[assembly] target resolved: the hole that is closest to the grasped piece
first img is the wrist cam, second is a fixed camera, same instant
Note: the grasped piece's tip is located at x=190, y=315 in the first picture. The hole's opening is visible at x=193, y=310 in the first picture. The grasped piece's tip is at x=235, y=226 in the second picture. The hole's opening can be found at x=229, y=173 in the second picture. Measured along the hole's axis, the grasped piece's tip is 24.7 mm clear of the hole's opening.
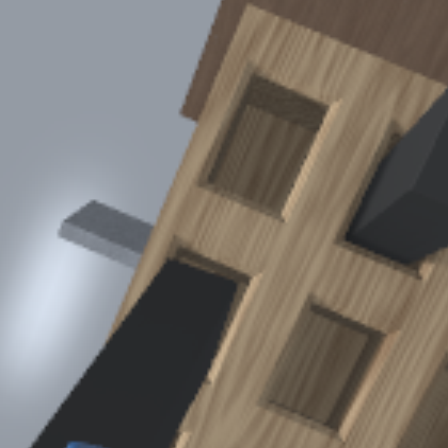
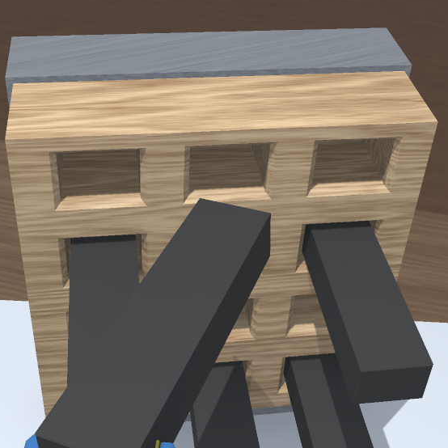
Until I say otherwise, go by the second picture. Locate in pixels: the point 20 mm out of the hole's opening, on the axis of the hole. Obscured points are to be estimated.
x=239, y=214
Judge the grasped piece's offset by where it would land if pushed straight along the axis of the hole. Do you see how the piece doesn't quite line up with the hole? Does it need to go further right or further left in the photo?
It needs to go further right.
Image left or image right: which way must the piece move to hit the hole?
Image right
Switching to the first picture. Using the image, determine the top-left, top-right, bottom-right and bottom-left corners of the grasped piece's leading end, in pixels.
x=168, y=257, x=239, y=281, x=210, y=369, x=144, y=345
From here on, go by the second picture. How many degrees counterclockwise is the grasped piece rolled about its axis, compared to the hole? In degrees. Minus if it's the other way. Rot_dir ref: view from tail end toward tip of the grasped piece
5
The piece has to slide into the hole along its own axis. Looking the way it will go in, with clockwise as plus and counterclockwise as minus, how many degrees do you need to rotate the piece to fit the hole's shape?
+5°
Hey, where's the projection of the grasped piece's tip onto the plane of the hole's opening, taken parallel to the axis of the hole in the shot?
x=223, y=175
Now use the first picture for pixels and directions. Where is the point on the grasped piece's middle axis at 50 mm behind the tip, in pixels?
x=118, y=433
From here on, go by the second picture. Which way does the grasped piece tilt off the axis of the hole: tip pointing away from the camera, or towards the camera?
Away
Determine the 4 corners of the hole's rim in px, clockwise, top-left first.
x=190, y=150, x=271, y=147, x=266, y=195, x=189, y=199
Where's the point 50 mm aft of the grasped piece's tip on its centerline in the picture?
x=164, y=344
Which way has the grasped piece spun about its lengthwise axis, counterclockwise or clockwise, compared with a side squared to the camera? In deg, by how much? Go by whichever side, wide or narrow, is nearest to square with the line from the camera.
Counterclockwise, 25°
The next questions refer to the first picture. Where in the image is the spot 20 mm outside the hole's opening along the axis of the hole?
x=191, y=306
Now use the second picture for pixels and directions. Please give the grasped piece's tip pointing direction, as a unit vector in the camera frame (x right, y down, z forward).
[0.37, -0.51, 0.78]
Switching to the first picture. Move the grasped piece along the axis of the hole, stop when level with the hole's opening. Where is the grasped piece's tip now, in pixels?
x=192, y=319
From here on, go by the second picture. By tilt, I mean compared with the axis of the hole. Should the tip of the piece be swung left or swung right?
It should be swung left.
